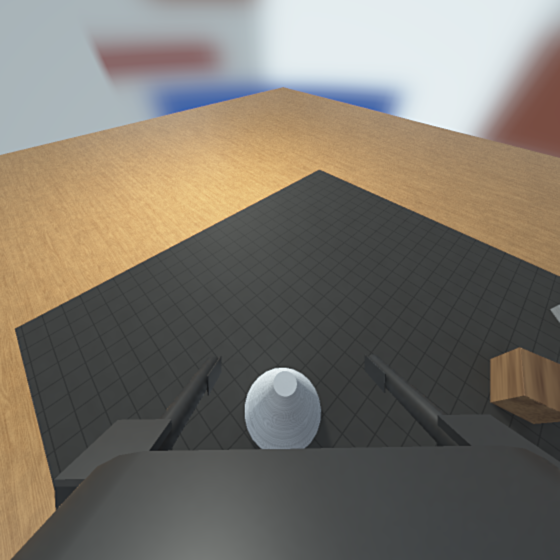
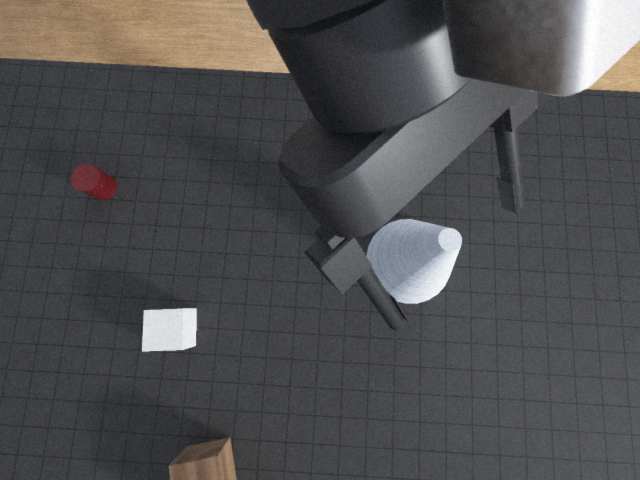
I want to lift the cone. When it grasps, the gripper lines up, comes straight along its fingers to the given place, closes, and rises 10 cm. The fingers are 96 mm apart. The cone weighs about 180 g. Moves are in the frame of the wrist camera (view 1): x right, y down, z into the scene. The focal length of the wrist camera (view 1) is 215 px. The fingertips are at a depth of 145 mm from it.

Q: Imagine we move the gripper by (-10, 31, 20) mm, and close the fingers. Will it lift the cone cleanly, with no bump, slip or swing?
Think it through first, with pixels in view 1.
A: Open fingertips: (215, 393) and (340, 392)
Their height above the table: 69 mm
Way in: clear.
The fingers overlap it by 26 mm from their tips.
Width at the pads: 38 mm
Once gripped, the pads press on it about 20° from head-on.
Weight: about 180 g
Center of mass: (283, 402)
The pads can hold that.
Answer: Yes.
